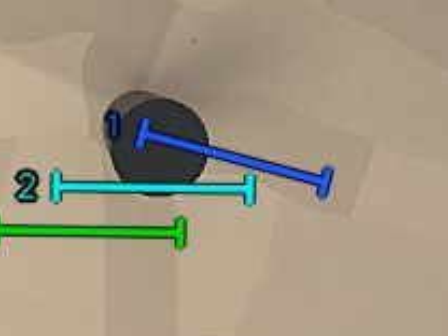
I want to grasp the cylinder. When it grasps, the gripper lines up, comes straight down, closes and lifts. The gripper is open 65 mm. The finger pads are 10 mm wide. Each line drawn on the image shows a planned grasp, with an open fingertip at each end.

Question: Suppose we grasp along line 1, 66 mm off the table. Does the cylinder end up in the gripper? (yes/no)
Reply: no
